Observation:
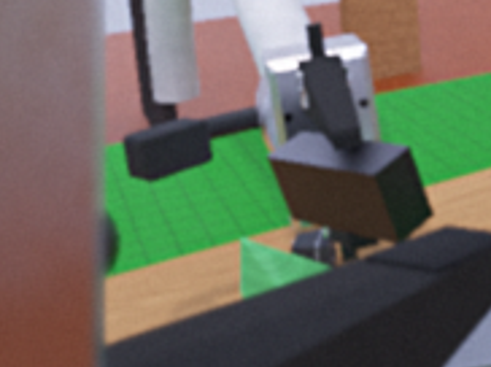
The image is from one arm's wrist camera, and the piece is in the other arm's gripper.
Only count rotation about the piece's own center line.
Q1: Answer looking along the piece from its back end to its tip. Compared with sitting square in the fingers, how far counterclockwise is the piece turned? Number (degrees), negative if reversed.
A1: -14

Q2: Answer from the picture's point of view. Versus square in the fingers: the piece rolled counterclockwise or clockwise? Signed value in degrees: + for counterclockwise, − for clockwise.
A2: +14

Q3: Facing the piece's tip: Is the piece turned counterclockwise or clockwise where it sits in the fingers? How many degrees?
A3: Counterclockwise, 14 deg

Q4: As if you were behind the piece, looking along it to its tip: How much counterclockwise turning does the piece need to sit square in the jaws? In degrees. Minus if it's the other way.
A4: +14
